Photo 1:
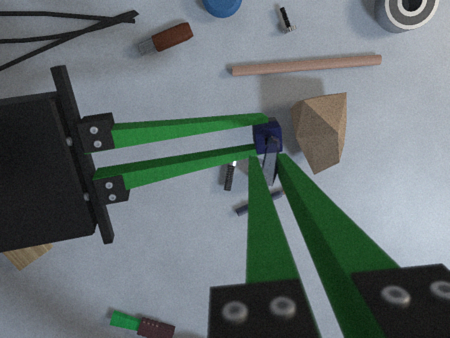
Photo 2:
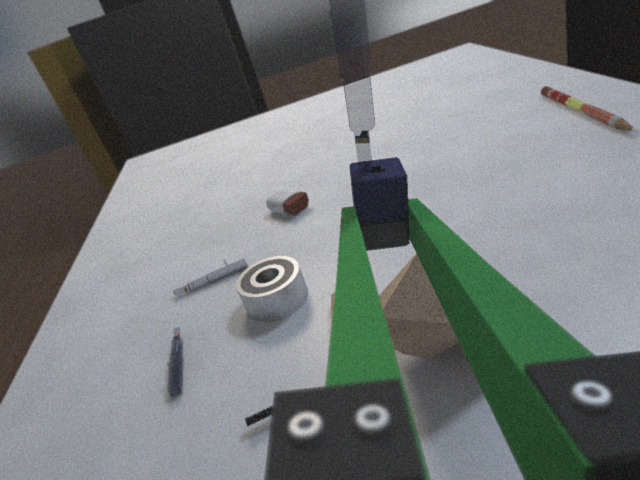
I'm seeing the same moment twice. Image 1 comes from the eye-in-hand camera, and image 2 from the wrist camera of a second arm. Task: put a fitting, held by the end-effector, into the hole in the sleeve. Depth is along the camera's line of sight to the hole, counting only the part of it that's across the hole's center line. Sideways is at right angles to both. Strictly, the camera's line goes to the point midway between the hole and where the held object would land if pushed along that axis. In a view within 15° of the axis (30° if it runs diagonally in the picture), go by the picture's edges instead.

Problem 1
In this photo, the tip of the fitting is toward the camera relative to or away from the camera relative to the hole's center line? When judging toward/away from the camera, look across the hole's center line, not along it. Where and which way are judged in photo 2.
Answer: Away
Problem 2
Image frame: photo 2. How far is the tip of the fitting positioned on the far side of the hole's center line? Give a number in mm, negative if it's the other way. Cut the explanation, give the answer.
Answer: 2.9
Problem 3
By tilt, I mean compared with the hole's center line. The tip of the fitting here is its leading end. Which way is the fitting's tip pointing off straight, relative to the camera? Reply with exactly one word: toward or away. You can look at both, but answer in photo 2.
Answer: away
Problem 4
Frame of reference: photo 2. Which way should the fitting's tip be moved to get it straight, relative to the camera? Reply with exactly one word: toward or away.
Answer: toward
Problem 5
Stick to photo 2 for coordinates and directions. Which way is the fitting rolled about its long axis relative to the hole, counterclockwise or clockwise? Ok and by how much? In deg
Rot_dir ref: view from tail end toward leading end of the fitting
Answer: Can't tell exactly from this view: probably between 34 degrees clockwise and 1 degree clockwise. A closer look or another angle would help.
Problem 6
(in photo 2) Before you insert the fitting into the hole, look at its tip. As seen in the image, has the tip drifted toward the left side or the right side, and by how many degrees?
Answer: The right side, 2 degrees
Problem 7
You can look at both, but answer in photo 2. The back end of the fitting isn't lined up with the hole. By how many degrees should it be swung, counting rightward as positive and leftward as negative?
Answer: +2°
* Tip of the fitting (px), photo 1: [274, 136]
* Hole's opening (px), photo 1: [268, 141]
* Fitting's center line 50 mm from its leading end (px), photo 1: [269, 167]
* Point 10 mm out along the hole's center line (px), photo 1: [271, 146]
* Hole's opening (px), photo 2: [377, 168]
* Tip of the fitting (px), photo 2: [366, 162]
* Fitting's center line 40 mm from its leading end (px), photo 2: [350, 27]
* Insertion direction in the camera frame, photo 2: [0.12, 0.85, 0.51]
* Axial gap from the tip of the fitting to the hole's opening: 1.1 mm
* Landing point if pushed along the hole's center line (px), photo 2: [367, 166]
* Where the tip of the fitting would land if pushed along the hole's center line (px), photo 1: [274, 136]
